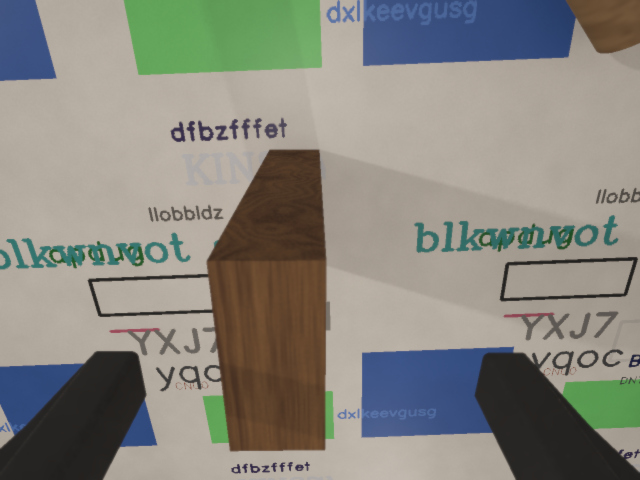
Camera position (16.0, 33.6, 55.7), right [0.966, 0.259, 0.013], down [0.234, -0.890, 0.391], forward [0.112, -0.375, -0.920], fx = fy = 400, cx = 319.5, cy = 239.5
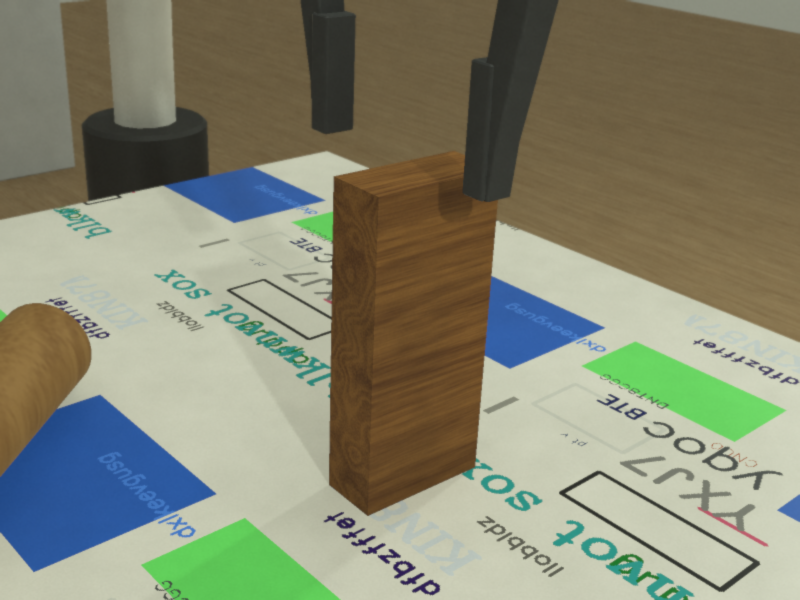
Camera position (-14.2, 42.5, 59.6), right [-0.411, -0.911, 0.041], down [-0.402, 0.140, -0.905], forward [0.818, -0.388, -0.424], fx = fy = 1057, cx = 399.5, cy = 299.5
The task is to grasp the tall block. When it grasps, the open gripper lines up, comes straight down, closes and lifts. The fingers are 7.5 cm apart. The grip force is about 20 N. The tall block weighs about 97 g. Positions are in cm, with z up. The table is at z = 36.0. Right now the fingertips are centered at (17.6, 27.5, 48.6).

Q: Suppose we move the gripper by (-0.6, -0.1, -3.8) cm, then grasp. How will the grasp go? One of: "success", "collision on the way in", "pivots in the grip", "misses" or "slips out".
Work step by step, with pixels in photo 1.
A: Open fingertips: (173, 285) and (414, 287)
Their height above the table: 8.8 cm
Way in: clear.
The fingers overlap it by 3.6 cm from their tips.
Width at the pads: 2.4 cm
Once gripped, the pads press on it head-on.
Weight: about 97 g
Center of mass: (288, 253), 0.1 cm horizontally from the middle of where it's gripped
The pads can hold that.
Answer: success
